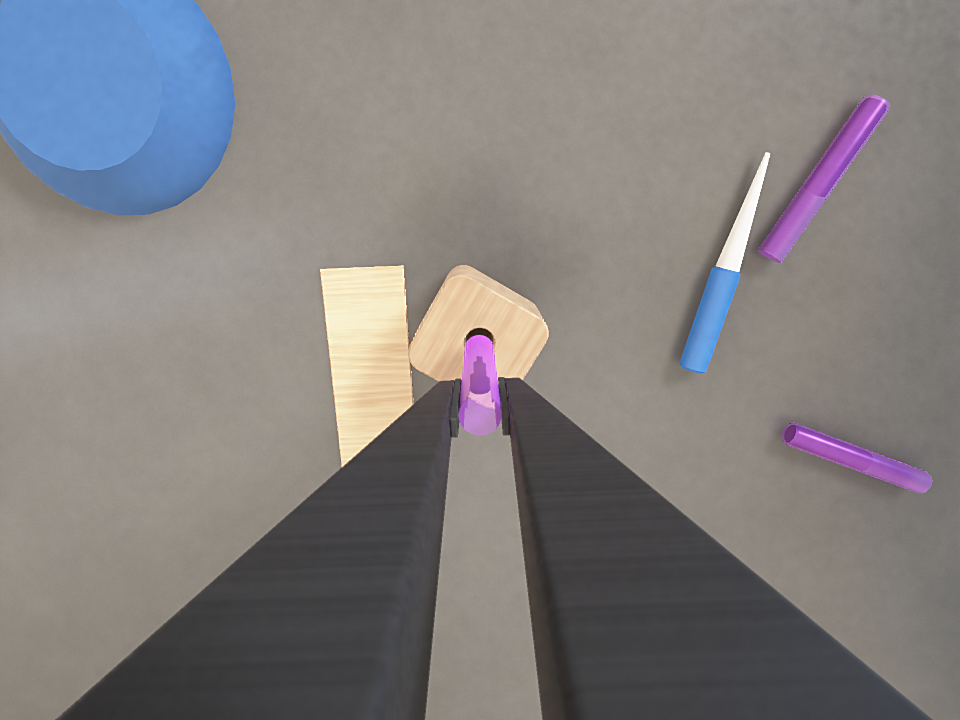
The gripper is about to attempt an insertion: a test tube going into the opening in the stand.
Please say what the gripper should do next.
It's lined up and straight, so slide it straight in.

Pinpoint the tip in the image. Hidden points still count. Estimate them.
x=479, y=348

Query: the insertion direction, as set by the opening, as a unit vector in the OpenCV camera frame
[0.00, -0.26, 0.97]

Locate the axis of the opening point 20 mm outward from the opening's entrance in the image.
x=479, y=359

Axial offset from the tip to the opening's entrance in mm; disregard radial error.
Unclear when looking along the axis: about 0 to 17 mm. A look from the side would help.

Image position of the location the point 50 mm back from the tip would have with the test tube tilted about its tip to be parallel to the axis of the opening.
x=479, y=403

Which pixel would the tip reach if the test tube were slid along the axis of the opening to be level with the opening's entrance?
x=479, y=343
